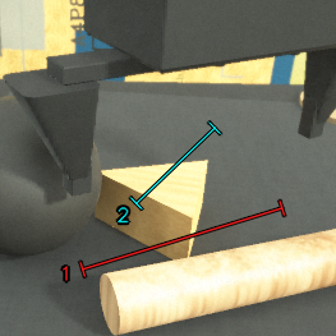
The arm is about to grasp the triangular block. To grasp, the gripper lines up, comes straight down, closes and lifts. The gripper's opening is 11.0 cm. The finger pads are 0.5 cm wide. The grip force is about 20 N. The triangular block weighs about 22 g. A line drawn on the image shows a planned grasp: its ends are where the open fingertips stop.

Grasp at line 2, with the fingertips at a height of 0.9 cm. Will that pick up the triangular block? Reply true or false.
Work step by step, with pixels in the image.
Open fingertips: [136, 203] and [214, 128]
Way in: a finger hits the triangular block at [142, 177].
Answer: false
